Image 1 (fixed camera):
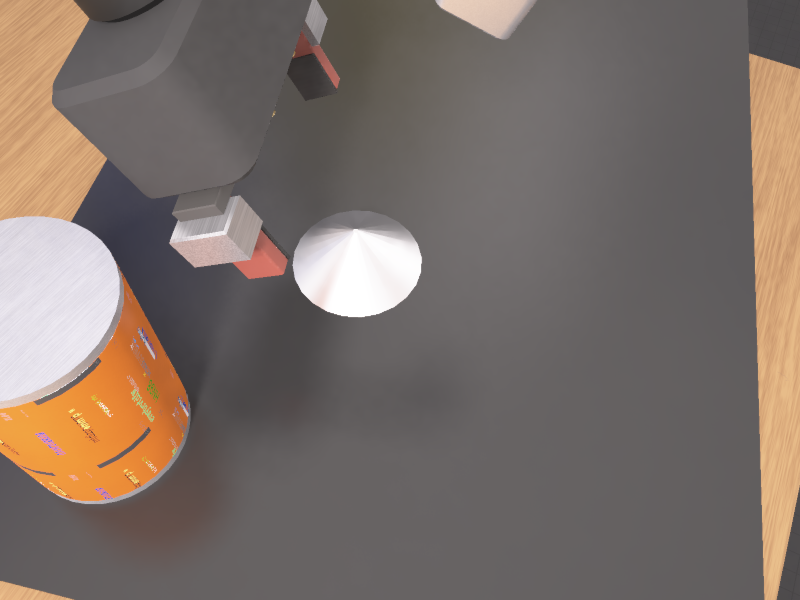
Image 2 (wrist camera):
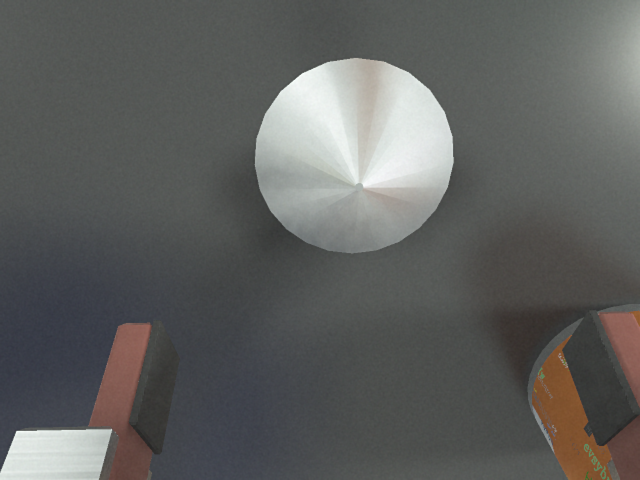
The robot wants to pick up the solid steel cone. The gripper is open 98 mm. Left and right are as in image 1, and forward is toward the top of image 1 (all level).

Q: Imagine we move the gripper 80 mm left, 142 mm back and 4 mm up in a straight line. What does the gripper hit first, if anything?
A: The can
